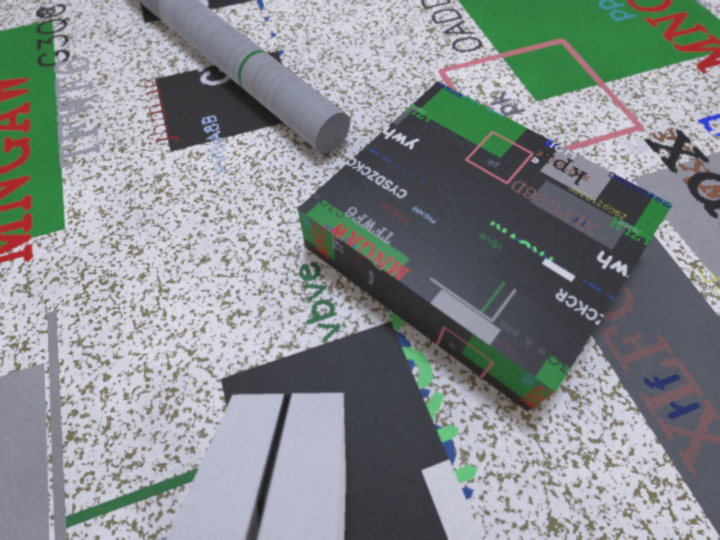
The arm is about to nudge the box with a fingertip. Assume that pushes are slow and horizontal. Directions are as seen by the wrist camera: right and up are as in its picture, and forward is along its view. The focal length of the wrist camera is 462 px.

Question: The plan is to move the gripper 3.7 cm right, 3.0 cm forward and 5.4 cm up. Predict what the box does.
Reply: It slides, and turns clockwise by about 10° (seen from above).
